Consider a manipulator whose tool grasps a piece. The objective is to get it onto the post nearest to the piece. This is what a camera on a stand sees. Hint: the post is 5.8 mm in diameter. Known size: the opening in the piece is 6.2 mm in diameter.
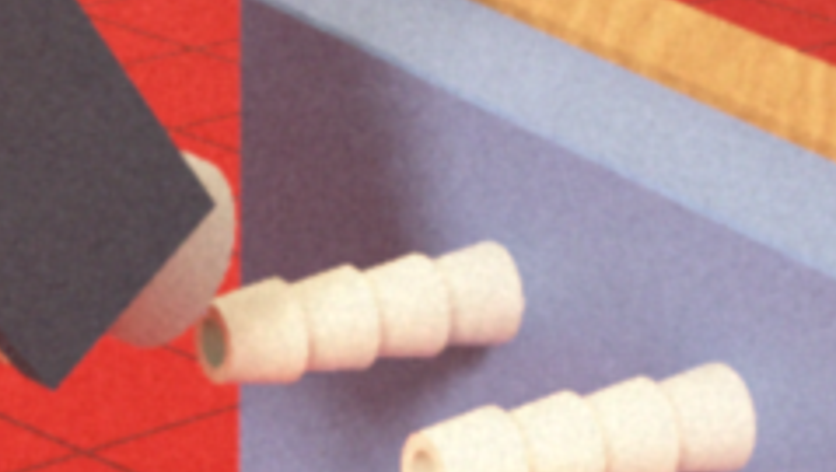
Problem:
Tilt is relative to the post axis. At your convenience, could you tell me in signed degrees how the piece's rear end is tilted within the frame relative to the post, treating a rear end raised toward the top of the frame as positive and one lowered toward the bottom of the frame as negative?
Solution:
+25°
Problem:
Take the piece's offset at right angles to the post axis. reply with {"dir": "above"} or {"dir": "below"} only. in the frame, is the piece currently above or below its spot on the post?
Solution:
{"dir": "above"}
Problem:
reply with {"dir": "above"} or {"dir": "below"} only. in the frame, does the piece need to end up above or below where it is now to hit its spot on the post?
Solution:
{"dir": "below"}
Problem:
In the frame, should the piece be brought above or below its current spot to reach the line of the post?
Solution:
Below
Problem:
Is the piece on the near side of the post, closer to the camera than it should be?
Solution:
Yes
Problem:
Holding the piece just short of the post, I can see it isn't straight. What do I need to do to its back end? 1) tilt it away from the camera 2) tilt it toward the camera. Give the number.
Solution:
1
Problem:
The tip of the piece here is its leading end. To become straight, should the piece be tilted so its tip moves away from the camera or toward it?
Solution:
It should be tilted so its tip moves toward the camera.
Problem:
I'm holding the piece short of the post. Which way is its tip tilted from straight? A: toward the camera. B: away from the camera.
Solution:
B
